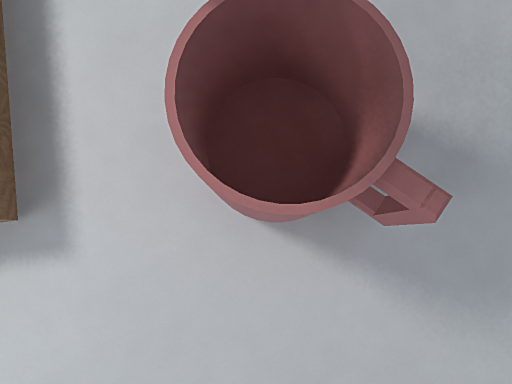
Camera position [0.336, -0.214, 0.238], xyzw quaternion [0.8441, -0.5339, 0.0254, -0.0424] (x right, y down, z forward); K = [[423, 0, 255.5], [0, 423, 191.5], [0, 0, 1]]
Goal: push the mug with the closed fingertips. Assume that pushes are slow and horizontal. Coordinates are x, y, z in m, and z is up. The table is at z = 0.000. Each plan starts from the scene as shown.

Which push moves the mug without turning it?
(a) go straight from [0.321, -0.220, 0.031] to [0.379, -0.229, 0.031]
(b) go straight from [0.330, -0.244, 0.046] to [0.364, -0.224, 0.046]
(b)
